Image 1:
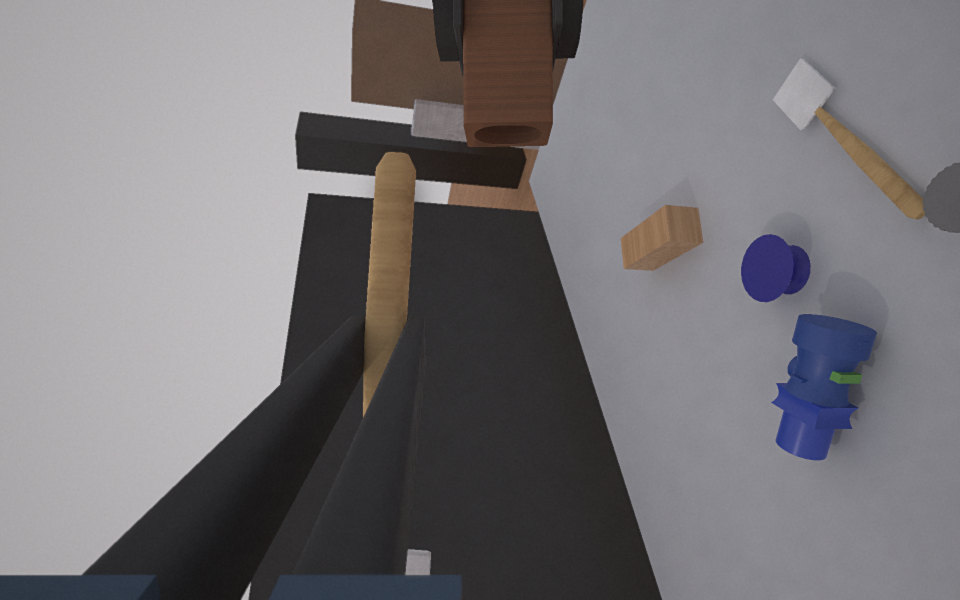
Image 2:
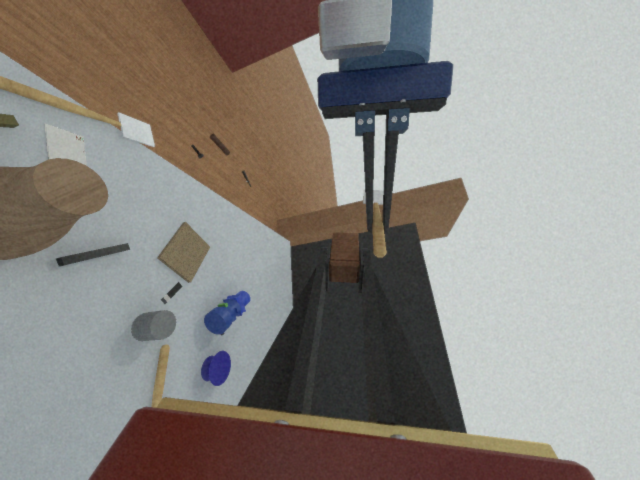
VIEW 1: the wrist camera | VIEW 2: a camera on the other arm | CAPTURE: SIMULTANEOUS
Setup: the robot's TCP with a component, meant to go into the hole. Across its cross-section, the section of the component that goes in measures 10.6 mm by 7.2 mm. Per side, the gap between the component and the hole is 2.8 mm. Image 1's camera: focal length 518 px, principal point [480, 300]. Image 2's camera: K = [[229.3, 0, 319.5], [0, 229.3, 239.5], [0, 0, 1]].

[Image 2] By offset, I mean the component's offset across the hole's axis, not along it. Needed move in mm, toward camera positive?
16.3 mm
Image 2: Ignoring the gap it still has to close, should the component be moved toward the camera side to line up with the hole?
Yes
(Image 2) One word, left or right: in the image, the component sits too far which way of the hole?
right
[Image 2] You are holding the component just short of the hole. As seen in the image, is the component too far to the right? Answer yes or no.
Yes
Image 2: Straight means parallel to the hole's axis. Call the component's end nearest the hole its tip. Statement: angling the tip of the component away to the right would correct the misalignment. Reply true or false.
true
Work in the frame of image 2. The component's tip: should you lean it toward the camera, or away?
toward
